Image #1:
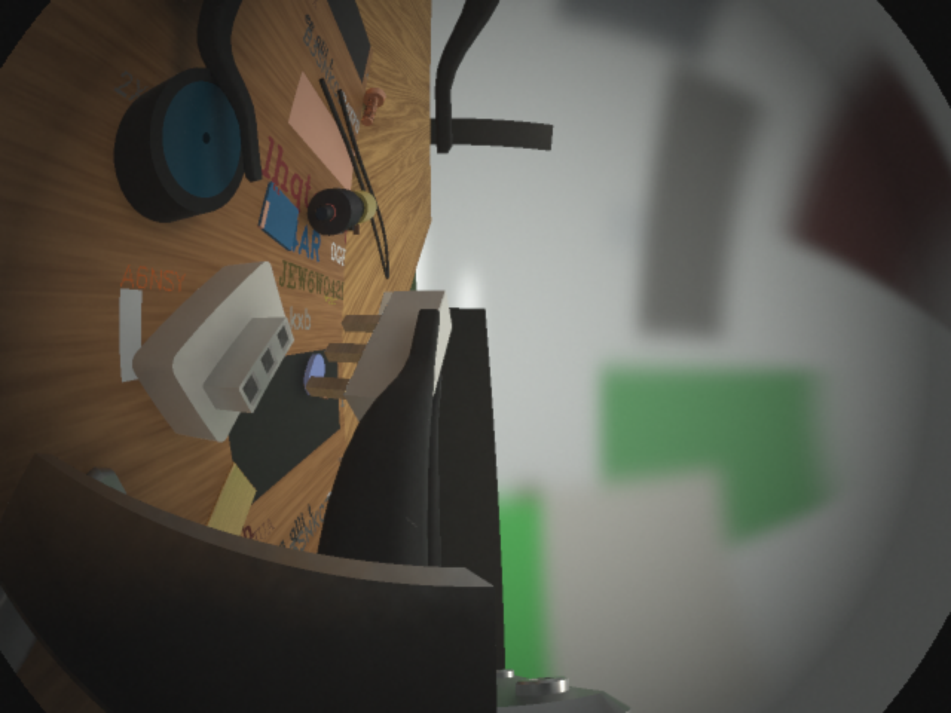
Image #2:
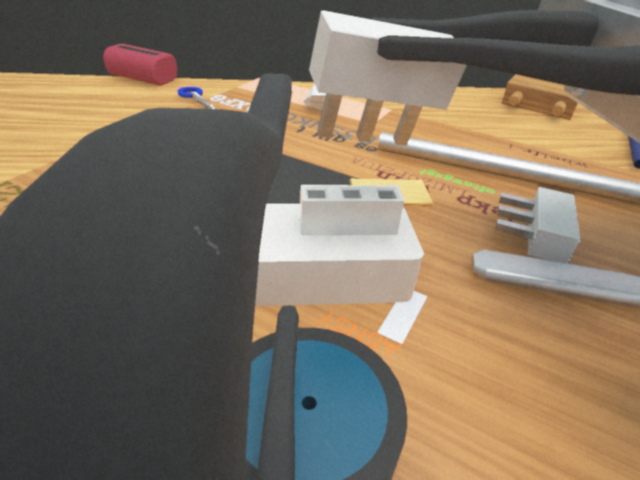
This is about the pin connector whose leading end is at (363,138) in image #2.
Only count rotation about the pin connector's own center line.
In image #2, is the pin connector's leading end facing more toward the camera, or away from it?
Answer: away

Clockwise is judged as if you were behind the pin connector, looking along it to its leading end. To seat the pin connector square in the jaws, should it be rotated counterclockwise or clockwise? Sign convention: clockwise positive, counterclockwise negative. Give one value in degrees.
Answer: 7
